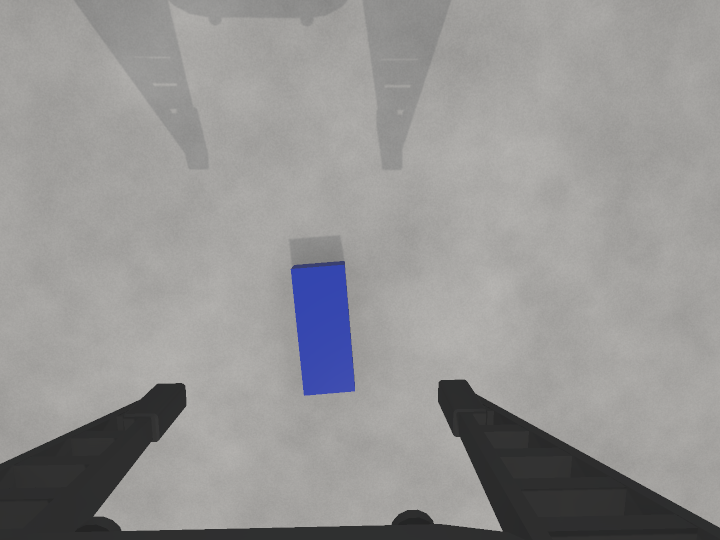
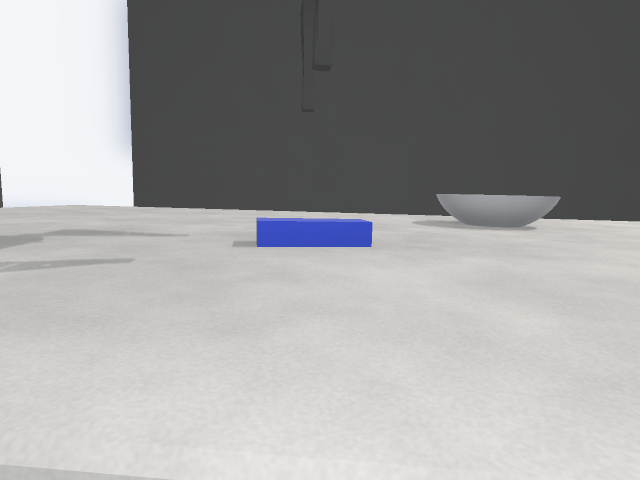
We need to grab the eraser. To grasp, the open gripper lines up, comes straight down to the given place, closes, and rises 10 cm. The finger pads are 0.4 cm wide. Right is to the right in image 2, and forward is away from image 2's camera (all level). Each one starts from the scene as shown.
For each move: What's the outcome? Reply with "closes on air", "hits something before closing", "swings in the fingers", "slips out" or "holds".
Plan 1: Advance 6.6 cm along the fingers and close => holds
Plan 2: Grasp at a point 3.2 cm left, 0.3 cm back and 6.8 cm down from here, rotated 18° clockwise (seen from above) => slips out
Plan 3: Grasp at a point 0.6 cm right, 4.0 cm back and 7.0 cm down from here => hits something before closing
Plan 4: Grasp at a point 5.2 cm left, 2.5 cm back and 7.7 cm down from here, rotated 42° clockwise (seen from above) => hits something before closing
